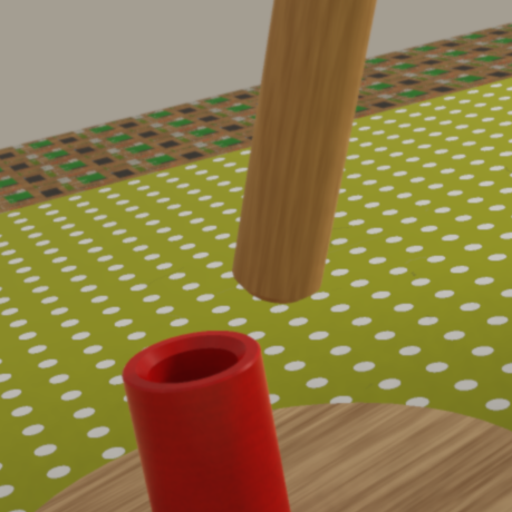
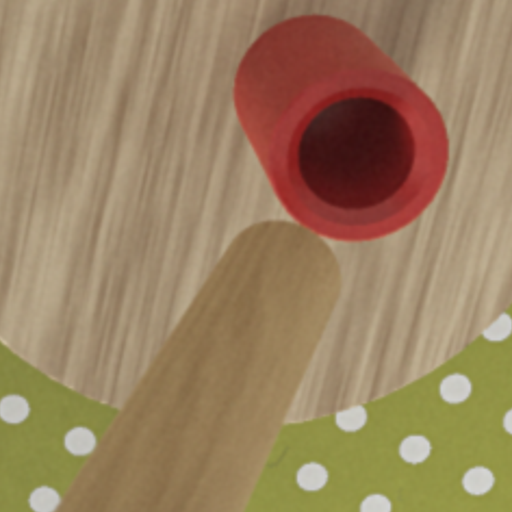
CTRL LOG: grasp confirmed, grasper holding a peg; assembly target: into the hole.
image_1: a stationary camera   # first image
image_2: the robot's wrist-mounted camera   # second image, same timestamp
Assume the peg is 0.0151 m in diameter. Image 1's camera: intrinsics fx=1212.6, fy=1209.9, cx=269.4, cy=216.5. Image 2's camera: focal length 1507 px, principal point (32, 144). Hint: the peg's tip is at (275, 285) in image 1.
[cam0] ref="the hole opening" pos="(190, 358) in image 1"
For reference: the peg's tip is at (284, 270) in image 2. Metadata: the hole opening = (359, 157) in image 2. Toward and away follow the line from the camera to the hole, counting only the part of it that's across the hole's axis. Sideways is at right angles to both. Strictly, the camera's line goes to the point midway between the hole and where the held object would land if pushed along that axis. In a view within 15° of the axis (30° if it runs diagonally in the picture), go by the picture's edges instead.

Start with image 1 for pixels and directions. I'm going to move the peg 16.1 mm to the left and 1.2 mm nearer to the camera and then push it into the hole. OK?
Not yet. Swing the peg's rear end 17° to the left and 13° further from the camera, pivoting on its tip. Then make that move, and slide it straight in.
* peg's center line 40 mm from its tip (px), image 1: (314, 62)
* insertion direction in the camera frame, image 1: [0.16, 0.94, 0.29]
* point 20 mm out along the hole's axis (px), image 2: (394, 206)
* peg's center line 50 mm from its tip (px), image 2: (178, 462)
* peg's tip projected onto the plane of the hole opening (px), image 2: (273, 244)
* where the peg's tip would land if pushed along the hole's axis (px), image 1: (284, 337)
